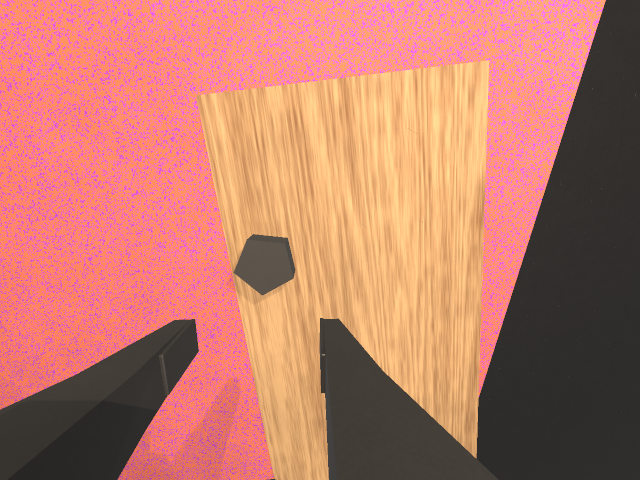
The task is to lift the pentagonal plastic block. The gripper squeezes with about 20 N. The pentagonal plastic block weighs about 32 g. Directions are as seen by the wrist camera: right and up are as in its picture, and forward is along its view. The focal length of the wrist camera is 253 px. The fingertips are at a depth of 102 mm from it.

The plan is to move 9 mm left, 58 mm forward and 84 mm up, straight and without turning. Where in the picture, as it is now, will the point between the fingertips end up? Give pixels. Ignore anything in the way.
[266, 167]

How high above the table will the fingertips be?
54 mm

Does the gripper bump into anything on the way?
No

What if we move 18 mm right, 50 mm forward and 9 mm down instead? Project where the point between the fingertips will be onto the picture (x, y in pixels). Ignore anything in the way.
[309, 318]

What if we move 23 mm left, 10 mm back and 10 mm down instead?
[190, 370]

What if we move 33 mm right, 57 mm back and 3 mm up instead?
[365, 438]

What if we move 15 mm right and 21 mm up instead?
[296, 282]

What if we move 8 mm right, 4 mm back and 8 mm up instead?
[277, 318]

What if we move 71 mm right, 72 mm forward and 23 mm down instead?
[387, 328]

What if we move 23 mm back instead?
[241, 361]

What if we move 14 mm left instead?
[222, 334]
